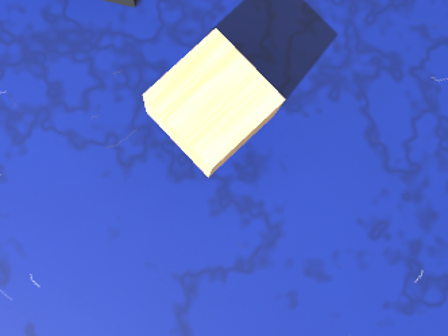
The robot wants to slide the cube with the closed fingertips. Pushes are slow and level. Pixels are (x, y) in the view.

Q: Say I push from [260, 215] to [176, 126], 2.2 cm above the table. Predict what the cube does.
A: It slides, and turns clockwise by about 45° (seen from above).
